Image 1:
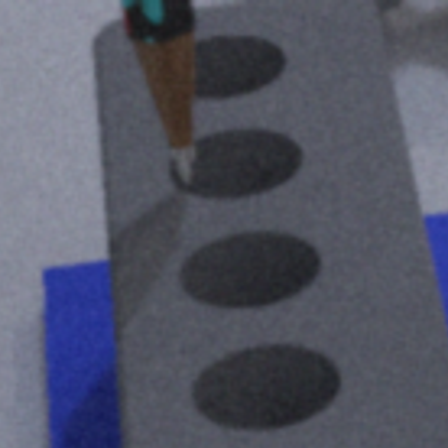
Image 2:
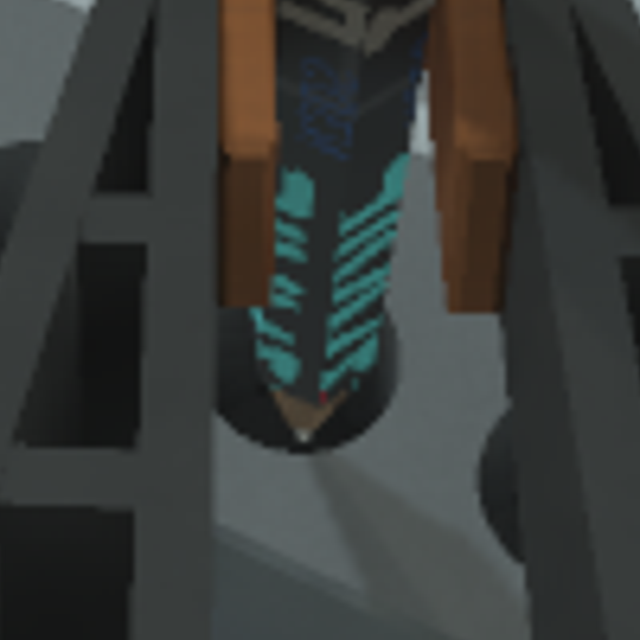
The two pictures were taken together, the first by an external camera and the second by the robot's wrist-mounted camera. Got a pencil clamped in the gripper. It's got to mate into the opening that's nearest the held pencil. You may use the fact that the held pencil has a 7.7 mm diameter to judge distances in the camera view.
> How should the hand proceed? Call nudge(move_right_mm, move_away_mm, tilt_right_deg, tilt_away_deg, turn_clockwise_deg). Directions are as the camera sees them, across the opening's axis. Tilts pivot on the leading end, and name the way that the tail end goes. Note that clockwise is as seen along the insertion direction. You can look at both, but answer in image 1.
nudge(5.0, 2.5, 0, 0, 0)
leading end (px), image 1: (187, 181)
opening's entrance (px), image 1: (235, 163)
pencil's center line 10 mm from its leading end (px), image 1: (172, 91)
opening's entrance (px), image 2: (297, 354)
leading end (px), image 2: (302, 435)
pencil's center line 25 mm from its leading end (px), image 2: (316, 300)
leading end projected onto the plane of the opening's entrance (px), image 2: (302, 435)
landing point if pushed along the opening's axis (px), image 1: (187, 183)
